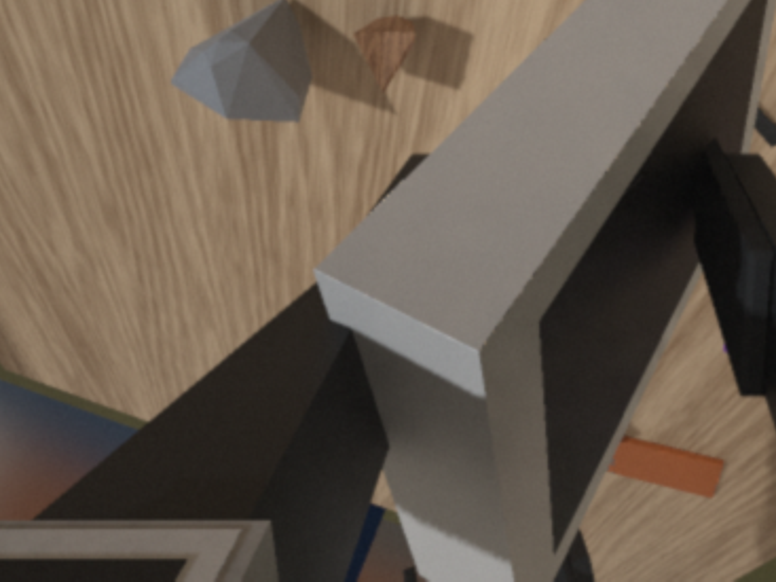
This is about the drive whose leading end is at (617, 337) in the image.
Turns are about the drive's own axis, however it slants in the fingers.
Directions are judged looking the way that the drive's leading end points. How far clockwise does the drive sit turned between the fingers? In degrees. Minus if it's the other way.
28
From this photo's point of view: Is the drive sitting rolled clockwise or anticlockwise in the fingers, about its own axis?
clockwise
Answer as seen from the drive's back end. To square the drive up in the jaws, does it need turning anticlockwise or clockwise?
anticlockwise
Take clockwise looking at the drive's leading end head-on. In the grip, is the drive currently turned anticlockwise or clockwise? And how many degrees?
28° anticlockwise
